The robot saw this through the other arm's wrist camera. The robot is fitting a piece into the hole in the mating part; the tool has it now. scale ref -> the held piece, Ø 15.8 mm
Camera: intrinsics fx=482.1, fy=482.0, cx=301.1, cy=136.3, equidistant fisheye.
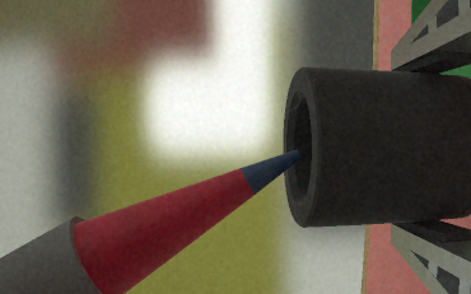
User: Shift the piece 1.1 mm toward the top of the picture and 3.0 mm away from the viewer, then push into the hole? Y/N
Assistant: No. Swing the piece's back end 28° toward the top of the picture and 5° toward the viewer, pivoting on its leading end. Then make that move, and guide it straight in.
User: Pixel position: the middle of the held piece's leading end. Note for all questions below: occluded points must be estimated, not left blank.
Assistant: (298, 154)
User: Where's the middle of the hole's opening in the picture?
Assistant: (297, 147)
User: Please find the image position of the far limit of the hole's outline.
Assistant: (287, 147)
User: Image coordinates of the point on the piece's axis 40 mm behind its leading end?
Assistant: (79, 270)
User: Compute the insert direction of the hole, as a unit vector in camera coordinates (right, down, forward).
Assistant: [0.97, 0.01, 0.23]
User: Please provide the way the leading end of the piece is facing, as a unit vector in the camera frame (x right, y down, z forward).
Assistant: [0.87, -0.47, 0.14]
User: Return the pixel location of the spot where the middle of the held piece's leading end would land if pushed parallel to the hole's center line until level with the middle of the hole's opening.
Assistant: (301, 154)
